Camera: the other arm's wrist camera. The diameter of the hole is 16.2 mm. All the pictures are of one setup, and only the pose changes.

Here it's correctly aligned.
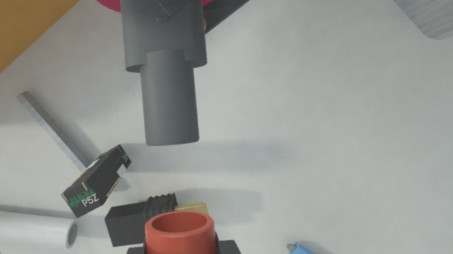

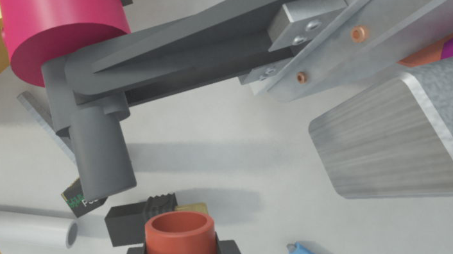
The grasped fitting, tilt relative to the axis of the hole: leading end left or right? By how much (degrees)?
12° right
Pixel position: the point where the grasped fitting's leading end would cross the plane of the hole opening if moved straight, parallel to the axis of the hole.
(114, 223)
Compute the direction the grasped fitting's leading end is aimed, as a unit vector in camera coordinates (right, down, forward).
[0.31, 0.91, -0.27]
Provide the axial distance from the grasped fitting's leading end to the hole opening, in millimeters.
9

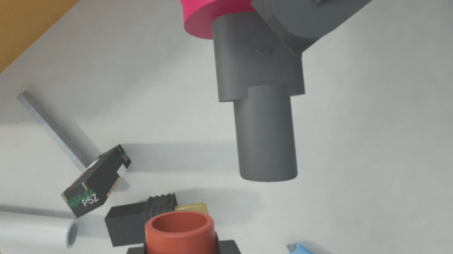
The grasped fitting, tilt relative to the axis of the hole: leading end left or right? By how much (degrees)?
0°
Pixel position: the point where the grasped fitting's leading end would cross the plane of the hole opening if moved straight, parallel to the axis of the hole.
(271, 214)
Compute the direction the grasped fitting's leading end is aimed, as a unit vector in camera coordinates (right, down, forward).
[0.08, 1.00, -0.03]
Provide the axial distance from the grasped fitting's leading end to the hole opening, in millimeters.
11

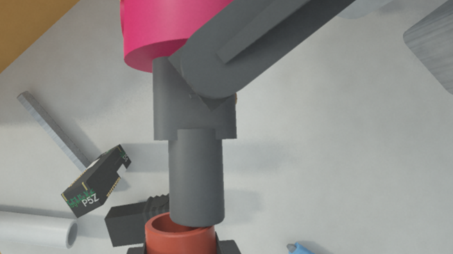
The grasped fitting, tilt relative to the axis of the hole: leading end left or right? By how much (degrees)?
3° left
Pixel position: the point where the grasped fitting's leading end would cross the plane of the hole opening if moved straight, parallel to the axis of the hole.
(197, 220)
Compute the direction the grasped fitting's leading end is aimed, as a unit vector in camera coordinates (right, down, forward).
[0.02, 1.00, -0.07]
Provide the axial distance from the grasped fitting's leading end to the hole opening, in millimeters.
1

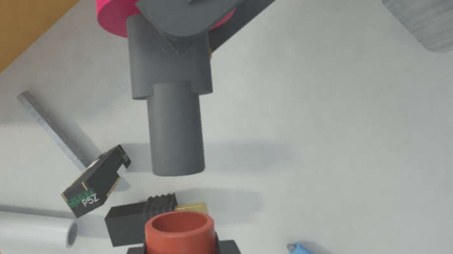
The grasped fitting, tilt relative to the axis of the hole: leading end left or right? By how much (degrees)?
0°
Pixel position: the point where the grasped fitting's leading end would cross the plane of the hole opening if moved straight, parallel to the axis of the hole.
(182, 219)
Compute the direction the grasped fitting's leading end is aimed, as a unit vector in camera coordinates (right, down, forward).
[0.08, 1.00, -0.04]
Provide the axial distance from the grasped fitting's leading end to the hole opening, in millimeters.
14

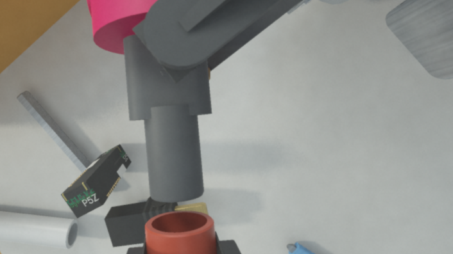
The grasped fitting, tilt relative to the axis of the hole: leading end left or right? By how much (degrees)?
0°
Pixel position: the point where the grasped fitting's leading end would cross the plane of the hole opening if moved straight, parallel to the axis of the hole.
(179, 221)
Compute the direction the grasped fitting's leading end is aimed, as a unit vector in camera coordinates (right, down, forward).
[0.08, 1.00, -0.04]
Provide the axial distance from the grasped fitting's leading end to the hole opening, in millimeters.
8

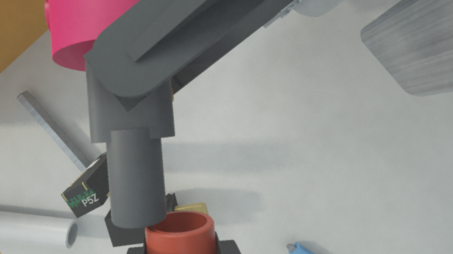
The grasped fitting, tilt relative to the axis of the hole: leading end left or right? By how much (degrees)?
0°
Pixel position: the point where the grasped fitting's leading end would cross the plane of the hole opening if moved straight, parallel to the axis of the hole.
(140, 225)
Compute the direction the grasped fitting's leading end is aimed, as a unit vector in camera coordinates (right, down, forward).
[0.08, 1.00, -0.04]
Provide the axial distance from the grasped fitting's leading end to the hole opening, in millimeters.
2

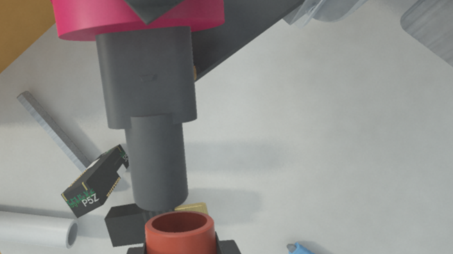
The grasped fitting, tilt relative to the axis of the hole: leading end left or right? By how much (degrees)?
1° right
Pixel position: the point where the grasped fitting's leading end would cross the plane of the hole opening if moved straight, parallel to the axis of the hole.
(163, 223)
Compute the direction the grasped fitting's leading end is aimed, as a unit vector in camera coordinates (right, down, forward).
[0.10, 0.98, 0.19]
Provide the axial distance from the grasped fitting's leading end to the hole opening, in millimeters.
8
